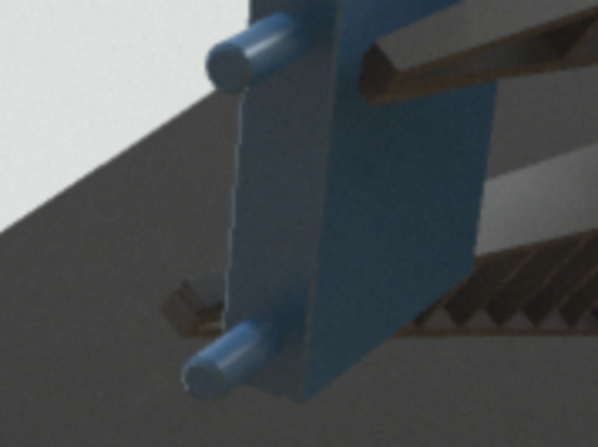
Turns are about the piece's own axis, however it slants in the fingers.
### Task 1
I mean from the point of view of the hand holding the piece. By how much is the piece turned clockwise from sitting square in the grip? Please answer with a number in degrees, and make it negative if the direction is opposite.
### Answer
32
